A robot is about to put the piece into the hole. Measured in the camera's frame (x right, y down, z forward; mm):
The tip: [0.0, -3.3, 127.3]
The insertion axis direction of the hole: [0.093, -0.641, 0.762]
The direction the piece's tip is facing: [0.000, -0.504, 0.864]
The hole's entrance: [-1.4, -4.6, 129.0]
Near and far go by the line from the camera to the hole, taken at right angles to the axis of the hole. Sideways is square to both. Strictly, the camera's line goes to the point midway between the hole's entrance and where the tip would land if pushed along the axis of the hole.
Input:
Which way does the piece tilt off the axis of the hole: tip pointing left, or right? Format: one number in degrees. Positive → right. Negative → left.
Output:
-4
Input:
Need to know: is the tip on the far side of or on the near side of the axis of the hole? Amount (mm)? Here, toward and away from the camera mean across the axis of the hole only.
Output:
0 mm
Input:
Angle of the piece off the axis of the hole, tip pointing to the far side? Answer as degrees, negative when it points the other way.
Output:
10
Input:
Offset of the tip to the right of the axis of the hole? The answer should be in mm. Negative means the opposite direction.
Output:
2
